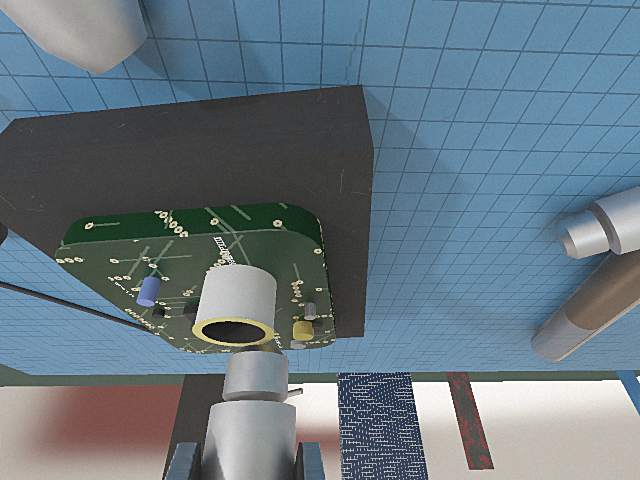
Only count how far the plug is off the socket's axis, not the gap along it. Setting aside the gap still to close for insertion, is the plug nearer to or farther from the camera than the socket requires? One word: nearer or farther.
farther
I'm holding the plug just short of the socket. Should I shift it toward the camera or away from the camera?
I should shift it toward the camera.
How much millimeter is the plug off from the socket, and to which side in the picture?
7.2 mm to the right
